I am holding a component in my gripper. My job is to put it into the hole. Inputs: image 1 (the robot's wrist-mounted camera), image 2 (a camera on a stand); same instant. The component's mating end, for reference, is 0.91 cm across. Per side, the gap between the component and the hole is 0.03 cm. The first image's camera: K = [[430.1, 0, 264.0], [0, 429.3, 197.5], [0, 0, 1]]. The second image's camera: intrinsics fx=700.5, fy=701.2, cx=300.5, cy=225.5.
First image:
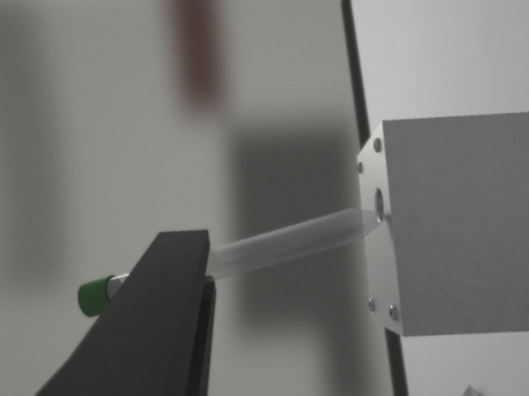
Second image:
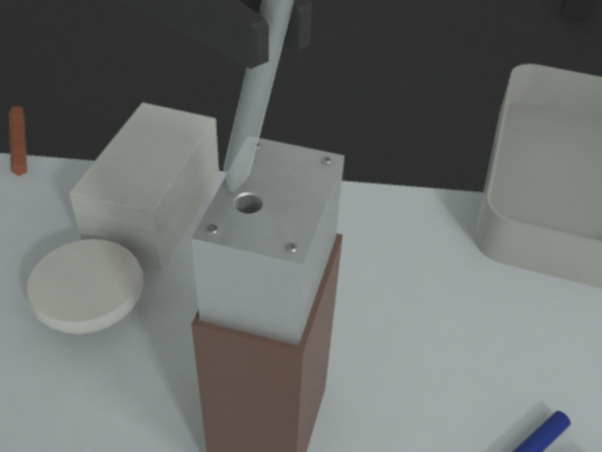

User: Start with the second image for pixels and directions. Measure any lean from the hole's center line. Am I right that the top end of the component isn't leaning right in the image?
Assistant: No
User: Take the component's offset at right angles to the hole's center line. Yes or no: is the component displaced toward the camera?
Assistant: No
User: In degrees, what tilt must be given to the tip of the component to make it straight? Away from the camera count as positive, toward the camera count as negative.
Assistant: +8°
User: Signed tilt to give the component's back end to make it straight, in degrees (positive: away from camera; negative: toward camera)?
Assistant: -8°
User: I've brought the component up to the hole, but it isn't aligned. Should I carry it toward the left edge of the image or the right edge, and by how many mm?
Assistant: The right edge, 5.7 mm
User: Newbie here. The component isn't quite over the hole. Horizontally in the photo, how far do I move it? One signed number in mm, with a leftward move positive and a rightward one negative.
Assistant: -5.7 mm
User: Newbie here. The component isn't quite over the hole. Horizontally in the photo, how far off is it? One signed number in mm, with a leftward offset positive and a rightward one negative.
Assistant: +5.7 mm
